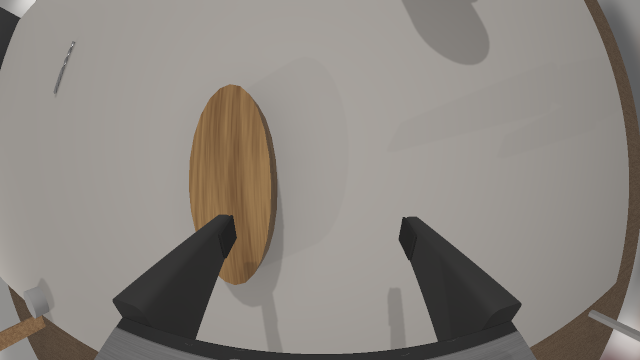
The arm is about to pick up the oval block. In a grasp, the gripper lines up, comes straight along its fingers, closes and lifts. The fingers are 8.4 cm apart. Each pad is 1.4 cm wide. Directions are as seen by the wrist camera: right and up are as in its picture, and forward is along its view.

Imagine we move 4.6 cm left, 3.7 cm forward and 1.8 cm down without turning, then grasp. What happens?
It's held firmly, and lifts cleanly.

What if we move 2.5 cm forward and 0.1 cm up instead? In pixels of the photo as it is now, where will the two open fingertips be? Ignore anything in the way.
(248, 218) and (387, 219)

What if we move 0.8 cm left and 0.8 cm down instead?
(221, 240) and (384, 243)

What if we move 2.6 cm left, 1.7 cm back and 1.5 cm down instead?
(178, 258) and (354, 269)
